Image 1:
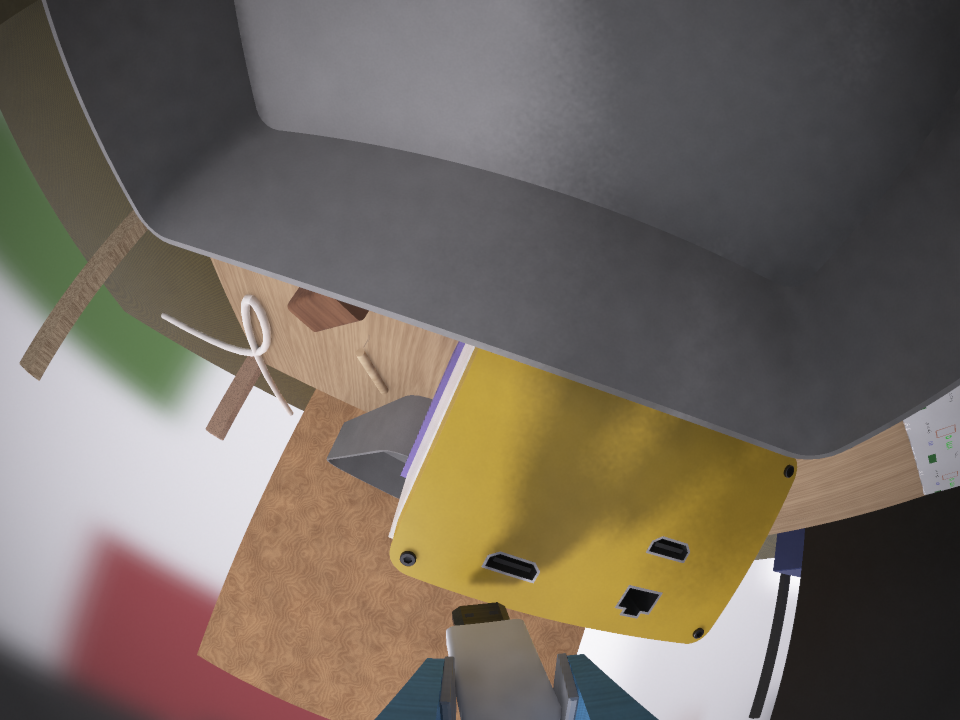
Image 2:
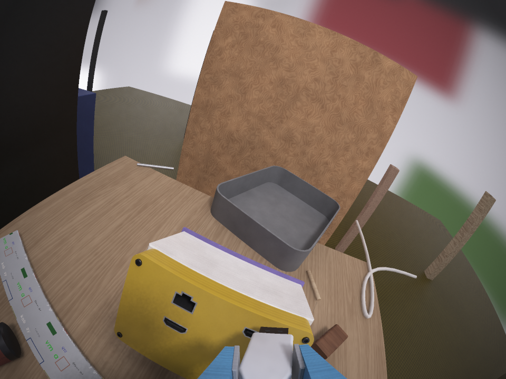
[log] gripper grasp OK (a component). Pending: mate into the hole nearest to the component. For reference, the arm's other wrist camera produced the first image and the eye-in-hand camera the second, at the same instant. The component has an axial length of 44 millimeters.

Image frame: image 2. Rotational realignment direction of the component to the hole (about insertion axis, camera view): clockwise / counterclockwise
clockwise
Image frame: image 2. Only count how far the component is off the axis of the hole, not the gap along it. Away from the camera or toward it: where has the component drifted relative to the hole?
Toward it
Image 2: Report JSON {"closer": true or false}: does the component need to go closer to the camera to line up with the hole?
{"closer": false}
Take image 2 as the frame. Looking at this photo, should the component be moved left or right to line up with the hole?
It should be moved left.
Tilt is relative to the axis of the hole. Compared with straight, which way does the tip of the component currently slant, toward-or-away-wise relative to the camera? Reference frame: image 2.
Away from the camera
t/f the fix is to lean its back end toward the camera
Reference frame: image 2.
false
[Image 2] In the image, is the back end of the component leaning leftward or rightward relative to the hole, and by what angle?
Leftward, 6°
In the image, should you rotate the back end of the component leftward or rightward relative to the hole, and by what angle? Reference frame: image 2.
Rightward, 6°
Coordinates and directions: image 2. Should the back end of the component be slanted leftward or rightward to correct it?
It should be slanted rightward.
